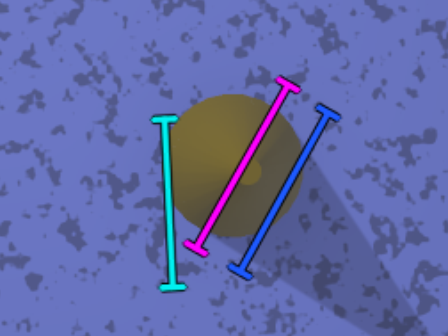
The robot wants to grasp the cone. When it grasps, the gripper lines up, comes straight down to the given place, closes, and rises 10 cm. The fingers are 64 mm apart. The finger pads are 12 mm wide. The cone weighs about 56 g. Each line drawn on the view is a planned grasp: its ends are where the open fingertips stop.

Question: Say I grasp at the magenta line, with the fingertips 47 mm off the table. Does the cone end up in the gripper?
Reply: Yes.
